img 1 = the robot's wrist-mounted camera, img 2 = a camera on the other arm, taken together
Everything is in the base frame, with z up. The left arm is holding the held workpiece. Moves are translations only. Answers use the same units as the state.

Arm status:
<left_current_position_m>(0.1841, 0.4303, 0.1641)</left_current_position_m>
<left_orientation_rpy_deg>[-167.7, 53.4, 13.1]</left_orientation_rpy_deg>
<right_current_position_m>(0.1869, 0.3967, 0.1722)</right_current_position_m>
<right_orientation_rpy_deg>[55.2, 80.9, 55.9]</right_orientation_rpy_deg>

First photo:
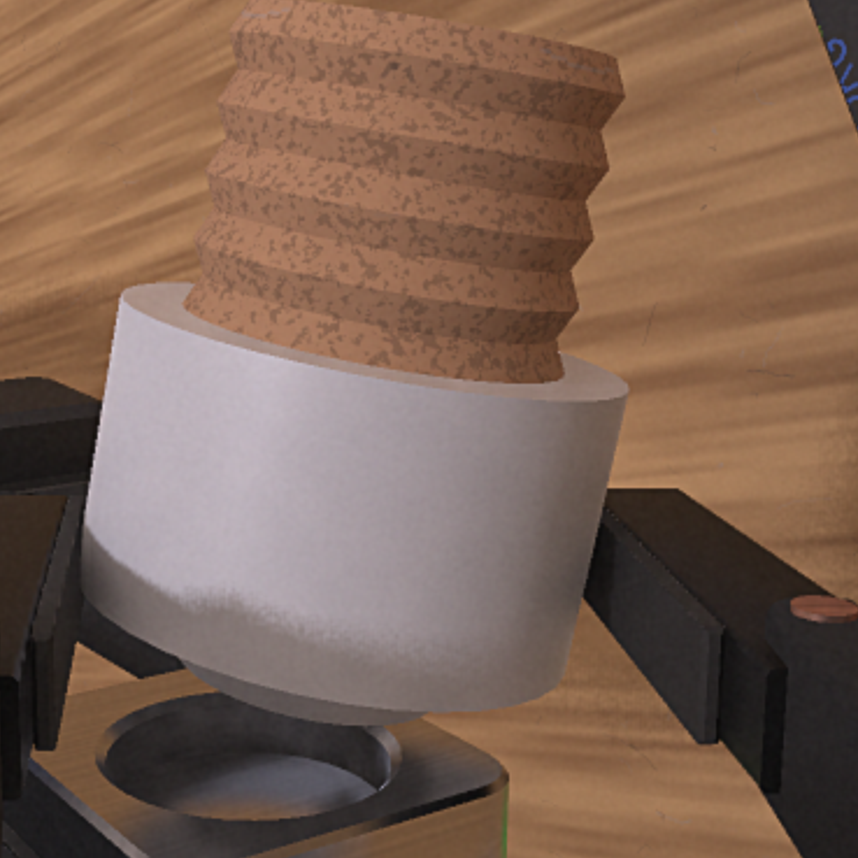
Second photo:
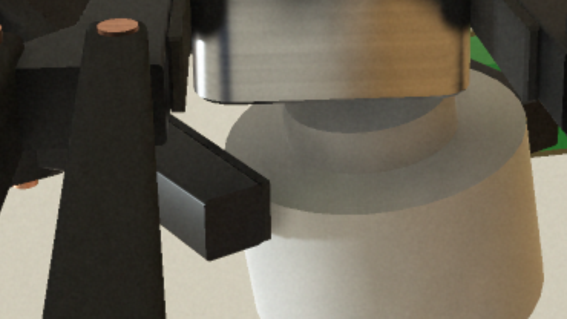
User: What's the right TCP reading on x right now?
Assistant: 0.1869 m
